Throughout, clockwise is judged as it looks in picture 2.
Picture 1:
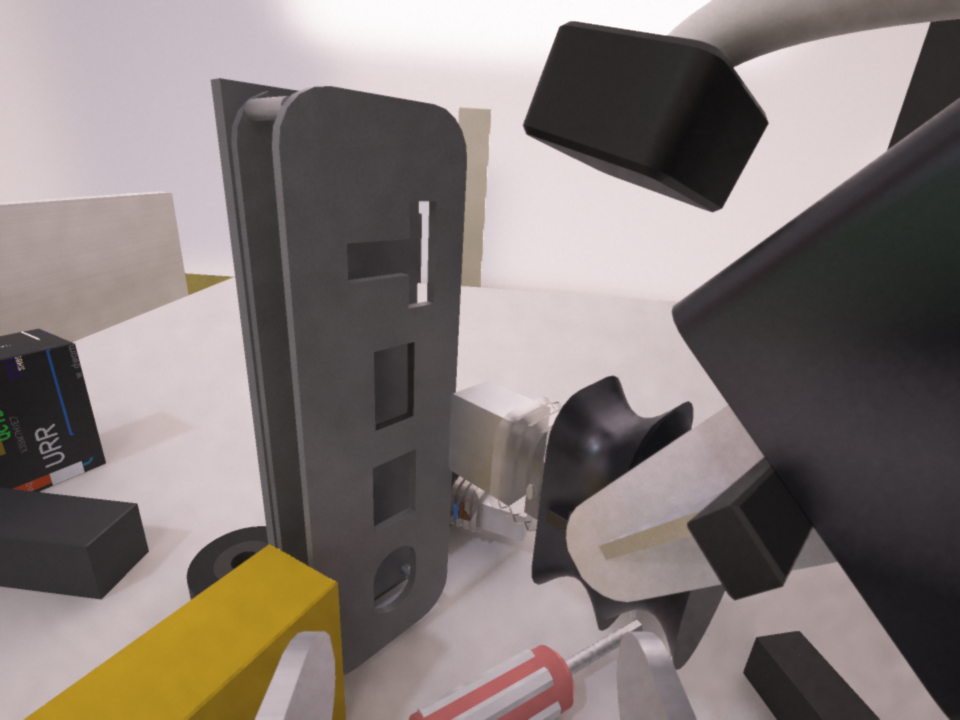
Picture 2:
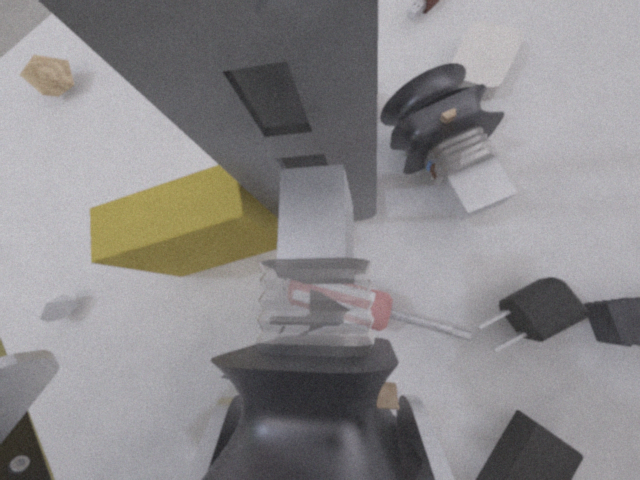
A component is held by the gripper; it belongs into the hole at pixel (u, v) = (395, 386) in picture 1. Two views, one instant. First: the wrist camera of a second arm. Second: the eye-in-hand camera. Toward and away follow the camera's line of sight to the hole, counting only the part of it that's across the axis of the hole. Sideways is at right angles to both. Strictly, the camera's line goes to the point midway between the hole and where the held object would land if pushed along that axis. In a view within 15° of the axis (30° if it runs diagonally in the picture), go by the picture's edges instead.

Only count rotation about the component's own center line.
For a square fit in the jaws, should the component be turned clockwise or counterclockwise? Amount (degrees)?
Clockwise, 10.8 degrees
